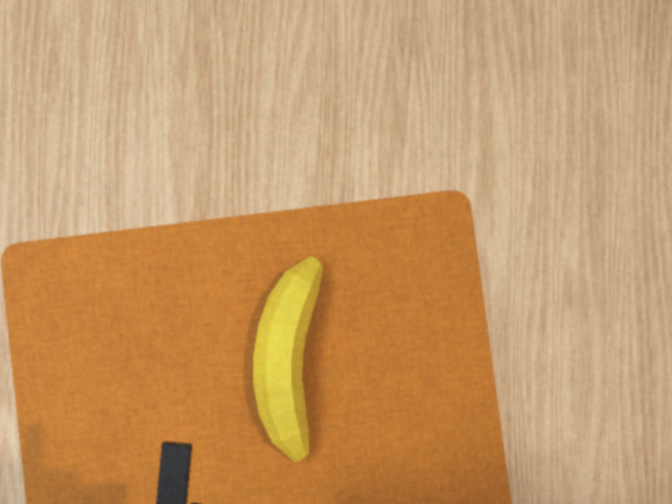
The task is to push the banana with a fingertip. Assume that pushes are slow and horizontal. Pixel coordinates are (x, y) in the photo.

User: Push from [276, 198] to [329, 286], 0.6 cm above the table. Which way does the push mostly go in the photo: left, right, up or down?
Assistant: down

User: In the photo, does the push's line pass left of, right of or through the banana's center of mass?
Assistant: Right of it

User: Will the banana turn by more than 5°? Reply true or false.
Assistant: true
